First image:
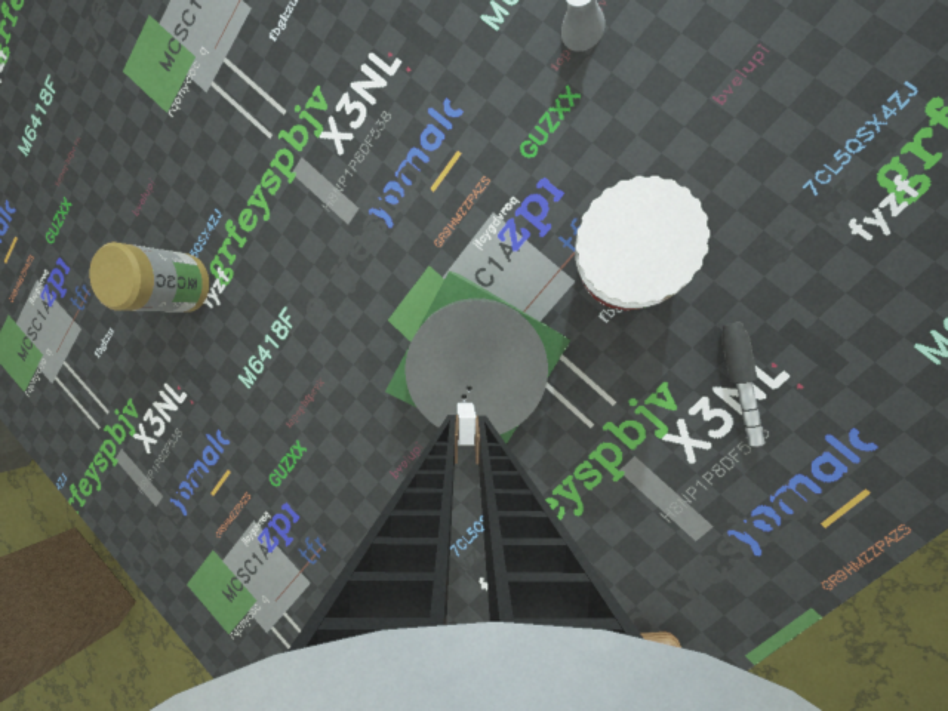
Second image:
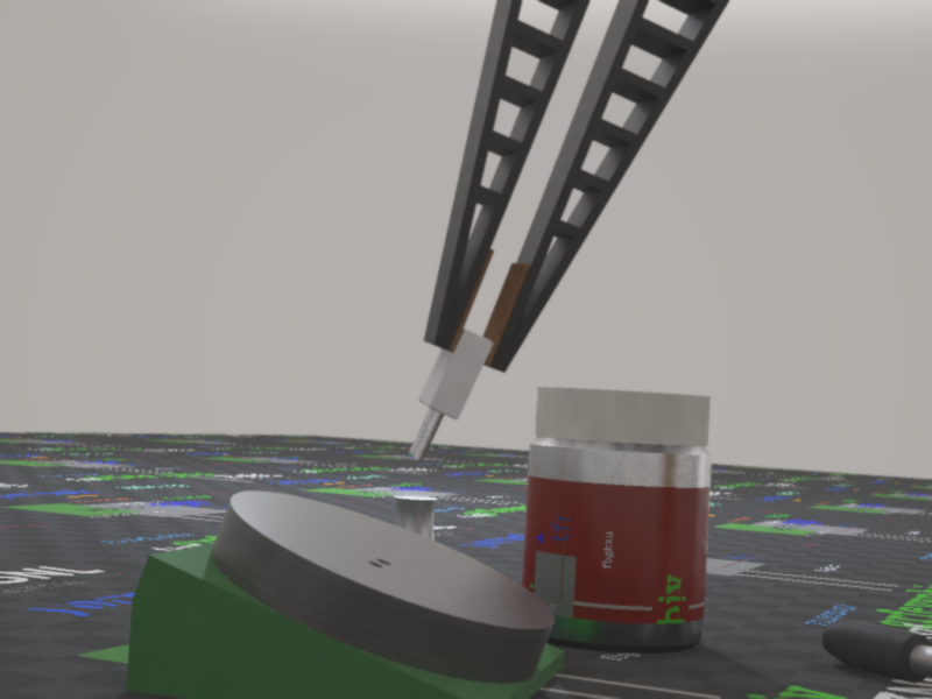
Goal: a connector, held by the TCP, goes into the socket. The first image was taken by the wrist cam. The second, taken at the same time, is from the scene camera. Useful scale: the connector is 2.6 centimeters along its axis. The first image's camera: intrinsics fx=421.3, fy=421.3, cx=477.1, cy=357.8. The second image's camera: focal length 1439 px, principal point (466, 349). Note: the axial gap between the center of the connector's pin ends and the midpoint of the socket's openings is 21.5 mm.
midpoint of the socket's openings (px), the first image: (466, 392)
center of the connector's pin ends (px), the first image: (463, 408)
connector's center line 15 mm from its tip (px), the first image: (465, 421)
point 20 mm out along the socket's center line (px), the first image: (465, 407)
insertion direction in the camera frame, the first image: [0.00, -0.25, 0.97]
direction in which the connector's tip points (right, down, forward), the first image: [-0.08, -0.21, 0.97]
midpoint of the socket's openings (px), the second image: (380, 563)
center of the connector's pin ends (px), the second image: (416, 456)
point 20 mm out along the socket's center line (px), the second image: (417, 465)
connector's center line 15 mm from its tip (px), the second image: (449, 384)
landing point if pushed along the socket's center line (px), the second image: (376, 561)
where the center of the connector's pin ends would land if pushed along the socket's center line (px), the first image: (464, 392)
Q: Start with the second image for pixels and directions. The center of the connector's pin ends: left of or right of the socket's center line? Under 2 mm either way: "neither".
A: neither
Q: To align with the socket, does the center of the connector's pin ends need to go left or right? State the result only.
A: right
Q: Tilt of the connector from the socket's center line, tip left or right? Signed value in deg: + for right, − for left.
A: -4
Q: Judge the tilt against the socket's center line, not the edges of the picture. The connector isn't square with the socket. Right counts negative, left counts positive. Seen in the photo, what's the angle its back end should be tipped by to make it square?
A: 4°
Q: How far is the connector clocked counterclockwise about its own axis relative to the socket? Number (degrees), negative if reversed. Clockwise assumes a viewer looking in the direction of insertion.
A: 27
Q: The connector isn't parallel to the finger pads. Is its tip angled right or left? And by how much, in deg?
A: left, 3°
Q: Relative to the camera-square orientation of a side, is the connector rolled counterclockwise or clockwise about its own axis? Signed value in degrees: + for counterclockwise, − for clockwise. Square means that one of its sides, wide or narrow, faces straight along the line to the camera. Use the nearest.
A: 13
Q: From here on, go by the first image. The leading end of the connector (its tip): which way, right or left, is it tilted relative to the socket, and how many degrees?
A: Left, 4°
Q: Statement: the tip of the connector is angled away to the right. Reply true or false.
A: false
